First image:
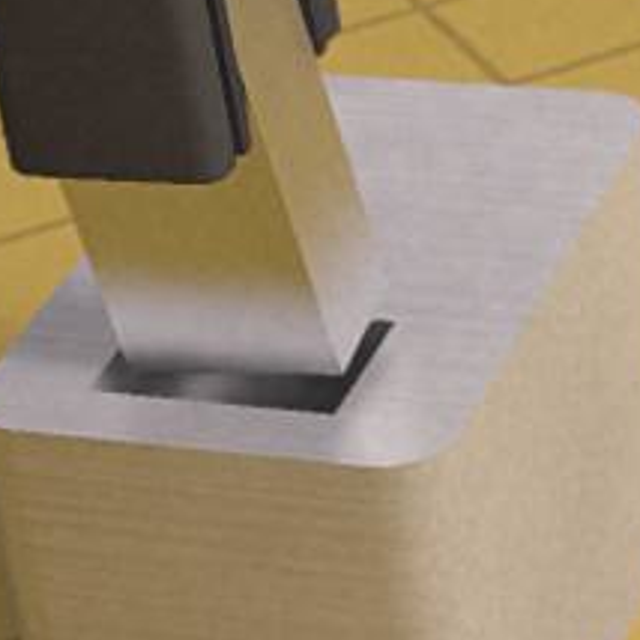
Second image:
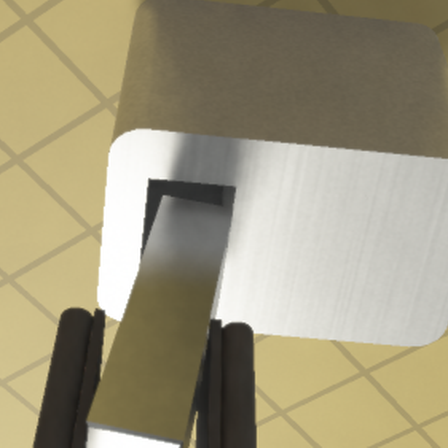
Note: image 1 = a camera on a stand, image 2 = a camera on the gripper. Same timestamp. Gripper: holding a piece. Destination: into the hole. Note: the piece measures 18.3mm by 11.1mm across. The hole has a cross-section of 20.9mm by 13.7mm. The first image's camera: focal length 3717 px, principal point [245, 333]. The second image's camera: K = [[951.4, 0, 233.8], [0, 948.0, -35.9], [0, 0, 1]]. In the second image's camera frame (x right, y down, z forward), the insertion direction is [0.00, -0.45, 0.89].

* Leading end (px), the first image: [261, 331]
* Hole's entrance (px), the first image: [242, 356]
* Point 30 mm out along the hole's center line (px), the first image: [185, 17]
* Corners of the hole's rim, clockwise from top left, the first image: [155, 300], [396, 321], [334, 415], [87, 390]
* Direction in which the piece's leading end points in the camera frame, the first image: [0.27, 0.77, 0.58]
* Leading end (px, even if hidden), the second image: [192, 247]
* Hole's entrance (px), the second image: [185, 233]
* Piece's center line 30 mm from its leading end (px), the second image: [153, 393]
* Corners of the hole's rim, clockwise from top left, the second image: [148, 178], [236, 186], [220, 285], [137, 277]
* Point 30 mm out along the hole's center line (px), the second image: [175, 394]
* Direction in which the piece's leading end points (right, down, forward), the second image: [0.13, -0.35, 0.93]
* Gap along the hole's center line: 1.7 mm
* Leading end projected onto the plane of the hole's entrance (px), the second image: [192, 240]
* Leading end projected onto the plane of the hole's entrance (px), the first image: [264, 349]
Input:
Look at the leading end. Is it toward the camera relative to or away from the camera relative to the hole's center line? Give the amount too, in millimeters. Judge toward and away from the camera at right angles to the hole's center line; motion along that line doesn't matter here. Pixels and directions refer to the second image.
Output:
Away, 1.4 mm
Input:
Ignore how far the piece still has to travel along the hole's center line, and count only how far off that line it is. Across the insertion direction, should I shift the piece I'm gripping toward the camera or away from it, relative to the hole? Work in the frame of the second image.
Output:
I should shift it toward the camera.
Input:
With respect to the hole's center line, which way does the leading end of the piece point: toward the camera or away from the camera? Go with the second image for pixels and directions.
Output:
Away
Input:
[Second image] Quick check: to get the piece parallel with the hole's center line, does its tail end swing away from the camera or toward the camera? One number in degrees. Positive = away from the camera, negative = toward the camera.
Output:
6
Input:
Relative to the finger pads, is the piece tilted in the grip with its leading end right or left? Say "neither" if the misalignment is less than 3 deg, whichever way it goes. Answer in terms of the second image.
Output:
Right
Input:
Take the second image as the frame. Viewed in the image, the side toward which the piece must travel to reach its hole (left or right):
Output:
Left
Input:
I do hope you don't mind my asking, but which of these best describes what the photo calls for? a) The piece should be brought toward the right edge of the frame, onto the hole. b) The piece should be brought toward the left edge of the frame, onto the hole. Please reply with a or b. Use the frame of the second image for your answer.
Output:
b
